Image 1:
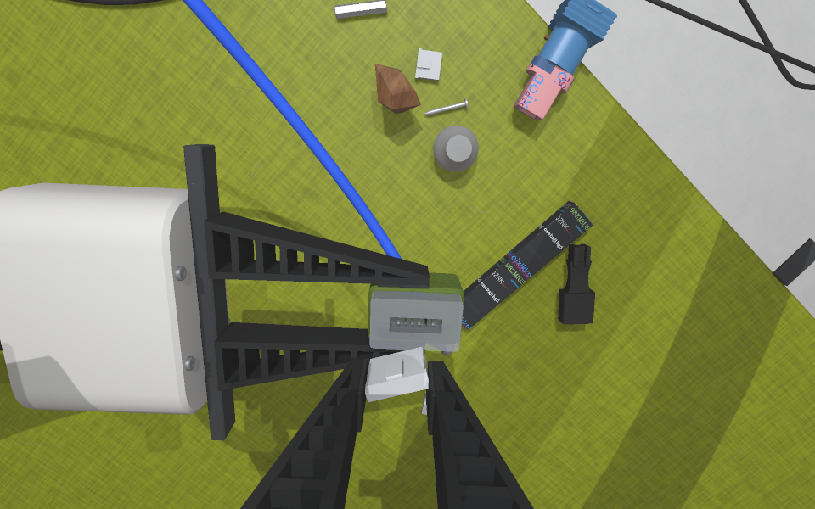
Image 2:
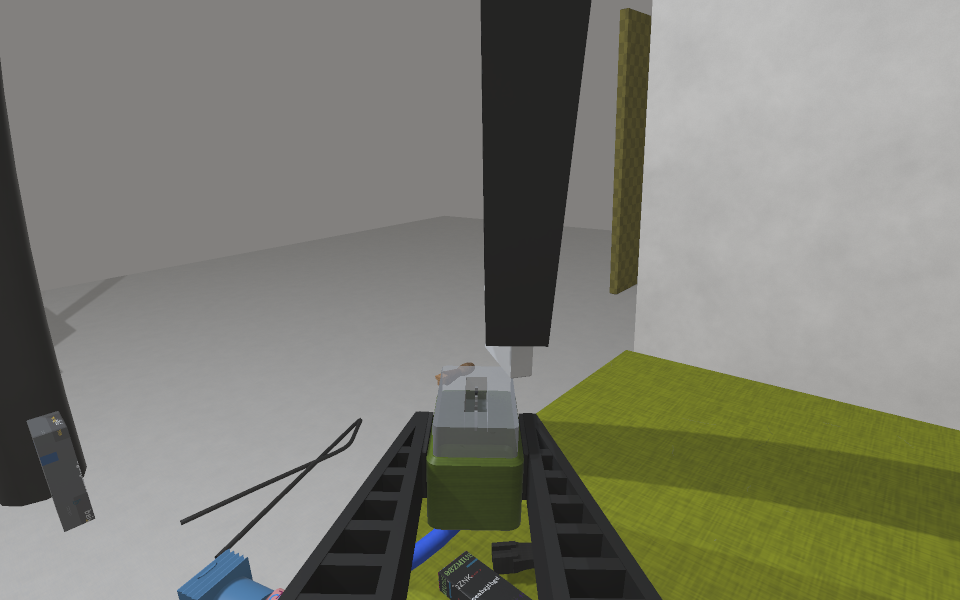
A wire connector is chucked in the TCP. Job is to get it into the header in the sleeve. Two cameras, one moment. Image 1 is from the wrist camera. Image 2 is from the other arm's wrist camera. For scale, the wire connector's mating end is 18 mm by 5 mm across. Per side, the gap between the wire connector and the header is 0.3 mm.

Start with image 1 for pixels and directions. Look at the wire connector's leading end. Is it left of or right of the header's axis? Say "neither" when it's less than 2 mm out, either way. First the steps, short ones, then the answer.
Leading end at [398, 358], header at [415, 325]
Gap along the axis ≈ 11.4 mm
Pushed straight in, it lands at [398, 342]
Its miss has a component of 16.9 px left
Scale that way ≈ 2.8 px/mm
Offset = 16.9 / 2.8 = 6.0 mm
Answer: left

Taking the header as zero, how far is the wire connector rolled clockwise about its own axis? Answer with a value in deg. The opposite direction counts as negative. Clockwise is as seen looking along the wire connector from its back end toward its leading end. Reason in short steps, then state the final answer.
Across its leading end, its midline runs from [372, 364] to [424, 352]
Matched to the header, that would run from [371, 357] to [424, 359]
So it's rolled about 17° counterclockwise
Answer: -17

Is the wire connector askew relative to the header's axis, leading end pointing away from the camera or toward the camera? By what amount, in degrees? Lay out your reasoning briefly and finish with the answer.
Leading end at [398, 358]
10 mm back along its center line: [397, 375]
If it were straight, that would be at [397, 375]
The difference has a component of 0.0 px toward the camera
At about 2.82 px/mm, that's 0.0 / 2.82 = 0.0 mm
Its back end leans asin(0.0 / 10) = 0° that way
Answer: 0 degrees

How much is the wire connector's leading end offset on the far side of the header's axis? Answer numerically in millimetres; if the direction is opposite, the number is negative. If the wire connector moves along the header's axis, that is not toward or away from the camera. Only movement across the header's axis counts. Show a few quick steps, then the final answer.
Image 1: leading end at [398, 358], header at [415, 325]
Image 2: leading end at [506, 361], header at [476, 393]
Let g be the gap along the axis, d the offset away from image 1's camera, and s the offset to the right in image 1
s ≈ -6.0 mm
In image 1 it looks 10.8 mm out along the axis: 0.43 g + 0.9 d + 0.04 s = 10.8
In image 2 it looks 7.5 mm out along the axis: 0.89 g + 0.02 d + 0.46 s = 7.5
Solving: g = 11.4 mm, d = 6.8 mm
Answer: 6.8

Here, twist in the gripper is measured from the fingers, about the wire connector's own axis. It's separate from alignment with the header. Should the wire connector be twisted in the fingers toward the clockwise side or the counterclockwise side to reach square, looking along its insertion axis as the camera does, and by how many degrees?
the clockwise side, 17 degrees

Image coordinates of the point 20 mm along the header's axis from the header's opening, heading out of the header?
[416, 353]

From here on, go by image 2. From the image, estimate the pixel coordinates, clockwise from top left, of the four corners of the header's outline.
[466, 376], [487, 377], [488, 412], [464, 411]

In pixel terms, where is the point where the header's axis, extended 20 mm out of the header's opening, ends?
[477, 318]

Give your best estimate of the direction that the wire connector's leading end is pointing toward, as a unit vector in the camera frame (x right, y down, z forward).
[-0.02, 0.95, 0.30]

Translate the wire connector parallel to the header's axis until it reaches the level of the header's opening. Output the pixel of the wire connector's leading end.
[505, 405]
